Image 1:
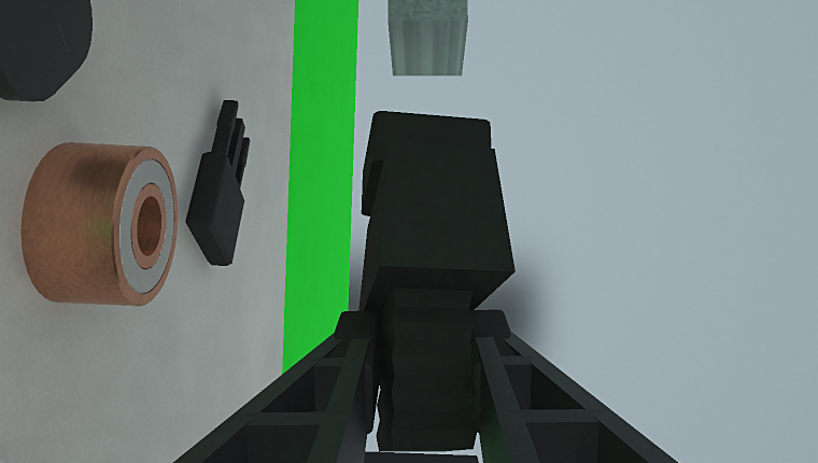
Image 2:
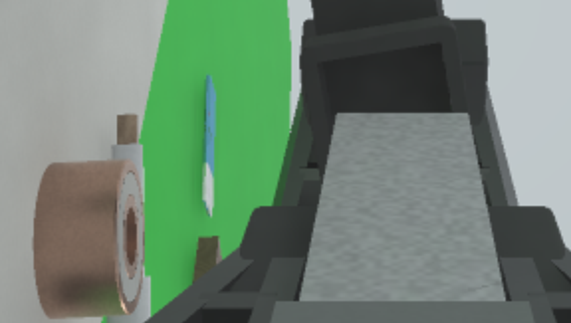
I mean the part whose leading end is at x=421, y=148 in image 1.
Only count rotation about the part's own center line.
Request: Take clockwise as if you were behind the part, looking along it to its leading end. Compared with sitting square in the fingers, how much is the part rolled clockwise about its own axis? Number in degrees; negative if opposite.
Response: 9

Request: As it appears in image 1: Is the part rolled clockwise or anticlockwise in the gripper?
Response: Clockwise

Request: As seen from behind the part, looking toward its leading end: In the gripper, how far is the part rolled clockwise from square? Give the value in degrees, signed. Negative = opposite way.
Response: 9
